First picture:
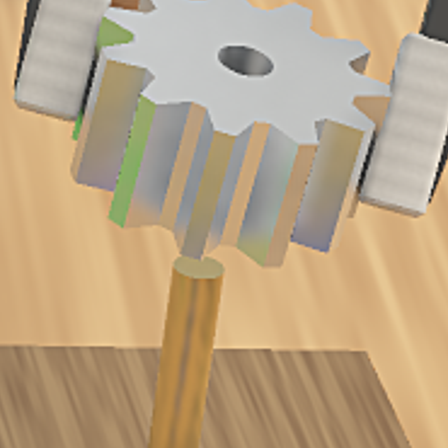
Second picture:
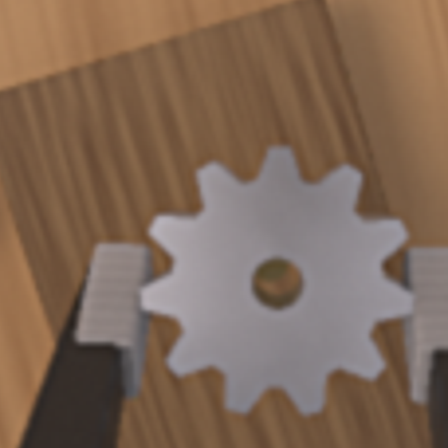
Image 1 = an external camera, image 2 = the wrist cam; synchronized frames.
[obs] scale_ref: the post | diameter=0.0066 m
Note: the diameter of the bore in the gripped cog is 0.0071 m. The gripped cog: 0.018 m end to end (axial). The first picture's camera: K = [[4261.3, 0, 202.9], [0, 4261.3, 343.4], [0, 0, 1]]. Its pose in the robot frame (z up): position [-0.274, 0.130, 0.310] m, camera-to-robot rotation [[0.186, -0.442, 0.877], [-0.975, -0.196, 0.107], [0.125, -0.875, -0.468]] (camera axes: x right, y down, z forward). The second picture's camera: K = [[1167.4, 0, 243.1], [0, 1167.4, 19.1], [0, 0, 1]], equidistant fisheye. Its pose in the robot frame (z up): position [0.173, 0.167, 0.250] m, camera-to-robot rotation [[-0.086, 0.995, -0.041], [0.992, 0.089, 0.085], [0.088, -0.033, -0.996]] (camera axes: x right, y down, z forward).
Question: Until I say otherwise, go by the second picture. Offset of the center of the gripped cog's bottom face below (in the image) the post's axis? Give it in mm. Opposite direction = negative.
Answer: -0.8
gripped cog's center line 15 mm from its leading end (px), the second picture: [277, 281]
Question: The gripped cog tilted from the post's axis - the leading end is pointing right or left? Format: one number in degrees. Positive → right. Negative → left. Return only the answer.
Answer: 6.8
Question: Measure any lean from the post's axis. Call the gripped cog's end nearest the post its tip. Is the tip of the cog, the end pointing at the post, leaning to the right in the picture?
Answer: Yes
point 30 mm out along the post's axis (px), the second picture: [294, 300]
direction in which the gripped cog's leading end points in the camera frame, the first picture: [-0.23, 0.81, 0.54]
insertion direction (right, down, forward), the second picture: [-0.09, 0.03, 1.00]
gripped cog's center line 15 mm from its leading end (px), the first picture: [239, 82]
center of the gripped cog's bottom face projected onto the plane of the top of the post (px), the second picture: [268, 257]
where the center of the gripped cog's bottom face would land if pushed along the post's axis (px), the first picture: [199, 269]
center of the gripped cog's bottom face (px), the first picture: [211, 183]
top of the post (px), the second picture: [269, 261]
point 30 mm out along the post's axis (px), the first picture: [229, 51]
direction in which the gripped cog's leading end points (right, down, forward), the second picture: [0.03, 0.12, 0.99]
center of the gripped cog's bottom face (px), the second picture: [277, 270]
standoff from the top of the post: 12.2 mm
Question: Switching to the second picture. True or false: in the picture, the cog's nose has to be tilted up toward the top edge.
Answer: True
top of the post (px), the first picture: [198, 266]
